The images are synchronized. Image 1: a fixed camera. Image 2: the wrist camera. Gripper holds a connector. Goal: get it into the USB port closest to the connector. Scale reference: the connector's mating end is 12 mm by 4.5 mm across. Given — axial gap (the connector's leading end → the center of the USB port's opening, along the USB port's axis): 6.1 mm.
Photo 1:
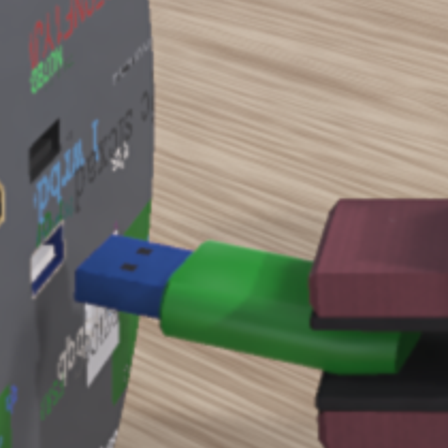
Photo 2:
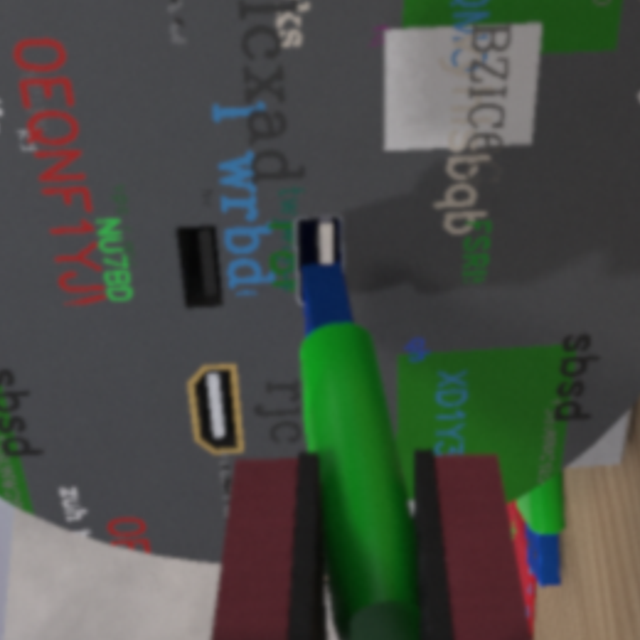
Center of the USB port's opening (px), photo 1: x=47, y=258
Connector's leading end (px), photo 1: x=92, y=267
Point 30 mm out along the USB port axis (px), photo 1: x=284, y=281
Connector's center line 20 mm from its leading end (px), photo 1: x=246, y=299
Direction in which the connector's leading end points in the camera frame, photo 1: [-0.94, -0.17, 0.30]
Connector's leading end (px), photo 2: x=323, y=300
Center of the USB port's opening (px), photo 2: x=319, y=261
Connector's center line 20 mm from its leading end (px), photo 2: x=348, y=444
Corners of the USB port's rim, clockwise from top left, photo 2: x=295, y=218, x=340, y=216, x=342, y=301, x=300, y=303
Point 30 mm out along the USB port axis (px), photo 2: x=334, y=456
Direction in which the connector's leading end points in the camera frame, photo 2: [-0.15, -0.57, 0.81]
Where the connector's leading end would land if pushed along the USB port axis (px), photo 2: x=320, y=268
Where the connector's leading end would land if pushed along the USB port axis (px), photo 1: x=45, y=262
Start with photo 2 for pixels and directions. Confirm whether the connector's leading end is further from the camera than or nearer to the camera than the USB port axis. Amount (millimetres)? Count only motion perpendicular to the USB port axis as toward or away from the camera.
1.0 mm further
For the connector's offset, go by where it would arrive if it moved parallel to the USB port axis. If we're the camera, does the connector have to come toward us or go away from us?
toward us
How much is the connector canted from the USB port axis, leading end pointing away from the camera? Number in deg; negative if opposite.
-5.4
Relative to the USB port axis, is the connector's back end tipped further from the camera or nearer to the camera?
Further
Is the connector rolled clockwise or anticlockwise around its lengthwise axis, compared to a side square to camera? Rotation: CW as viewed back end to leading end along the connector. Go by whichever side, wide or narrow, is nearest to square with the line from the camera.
Clockwise
